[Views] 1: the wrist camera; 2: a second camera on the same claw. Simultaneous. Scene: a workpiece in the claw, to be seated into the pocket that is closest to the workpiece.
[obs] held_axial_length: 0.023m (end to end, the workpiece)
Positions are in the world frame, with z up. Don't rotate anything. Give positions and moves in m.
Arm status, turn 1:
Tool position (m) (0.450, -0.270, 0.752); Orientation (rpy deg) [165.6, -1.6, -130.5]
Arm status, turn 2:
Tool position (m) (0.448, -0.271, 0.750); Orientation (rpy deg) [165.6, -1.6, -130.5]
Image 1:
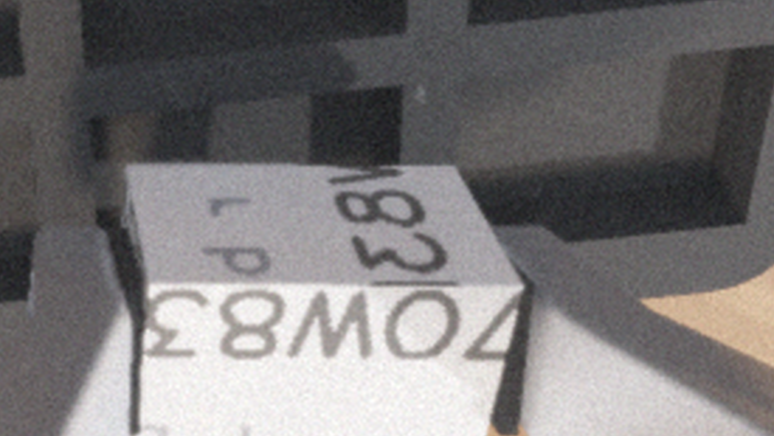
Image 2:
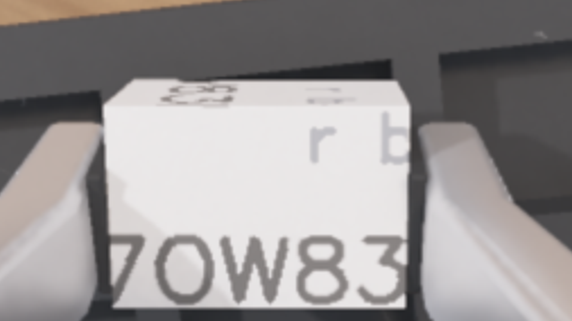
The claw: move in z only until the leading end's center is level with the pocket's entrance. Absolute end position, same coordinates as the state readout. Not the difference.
(0.448, -0.271, 0.737)

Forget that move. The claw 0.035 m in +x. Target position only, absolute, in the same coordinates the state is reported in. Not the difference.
(0.483, -0.271, 0.750)
